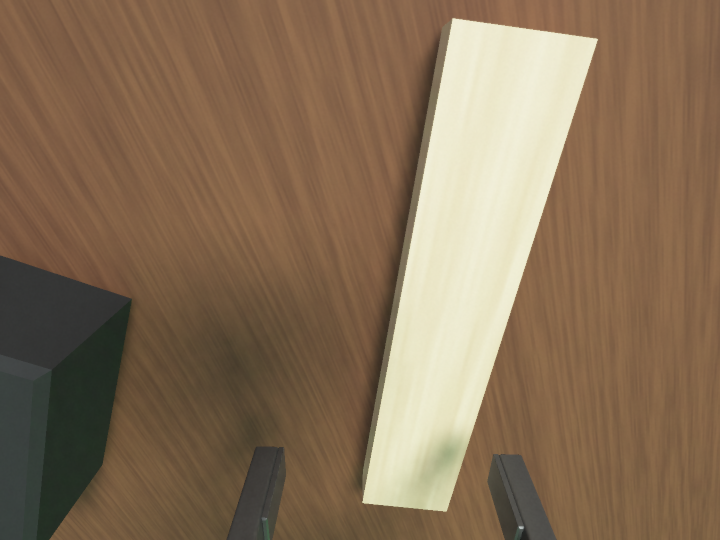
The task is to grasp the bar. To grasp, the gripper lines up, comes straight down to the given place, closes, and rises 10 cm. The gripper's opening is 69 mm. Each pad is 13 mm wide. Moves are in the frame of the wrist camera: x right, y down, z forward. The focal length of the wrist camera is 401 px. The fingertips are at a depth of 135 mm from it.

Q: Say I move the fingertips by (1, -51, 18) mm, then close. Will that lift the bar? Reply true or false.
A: false
